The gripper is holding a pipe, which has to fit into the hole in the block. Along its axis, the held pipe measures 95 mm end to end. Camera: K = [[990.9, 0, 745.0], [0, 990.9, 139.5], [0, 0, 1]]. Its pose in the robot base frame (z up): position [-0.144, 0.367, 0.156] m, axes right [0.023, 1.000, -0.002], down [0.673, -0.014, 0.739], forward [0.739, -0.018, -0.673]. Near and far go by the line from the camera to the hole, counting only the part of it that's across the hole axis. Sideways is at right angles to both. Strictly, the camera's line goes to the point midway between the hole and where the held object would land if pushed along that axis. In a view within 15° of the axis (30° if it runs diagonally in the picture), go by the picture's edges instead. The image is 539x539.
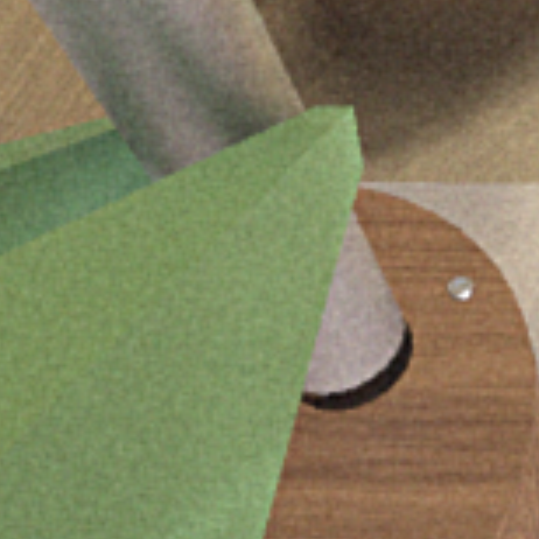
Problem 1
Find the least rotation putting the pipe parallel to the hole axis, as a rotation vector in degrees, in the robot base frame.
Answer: [0, 2, -3]

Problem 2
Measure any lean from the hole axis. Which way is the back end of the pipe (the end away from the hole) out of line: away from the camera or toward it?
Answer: Away from the camera

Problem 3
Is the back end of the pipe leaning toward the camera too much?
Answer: No

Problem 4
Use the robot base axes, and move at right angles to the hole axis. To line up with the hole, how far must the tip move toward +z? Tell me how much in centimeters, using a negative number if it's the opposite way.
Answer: -0.01

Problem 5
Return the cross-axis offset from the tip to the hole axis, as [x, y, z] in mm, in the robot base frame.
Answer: [0.0, 0.0, -0.1]

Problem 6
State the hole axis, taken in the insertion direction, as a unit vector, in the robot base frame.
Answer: [1.00, -0.05, 0.00]
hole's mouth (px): (350, 354)
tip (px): (341, 338)
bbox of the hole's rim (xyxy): [286, 303, 413, 410]
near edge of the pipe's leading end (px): (364, 381)
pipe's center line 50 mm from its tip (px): (221, 128)
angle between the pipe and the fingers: 66 degrees
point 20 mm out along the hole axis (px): (315, 289)
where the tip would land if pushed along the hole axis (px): (350, 355)
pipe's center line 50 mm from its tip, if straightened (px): (235, 138)
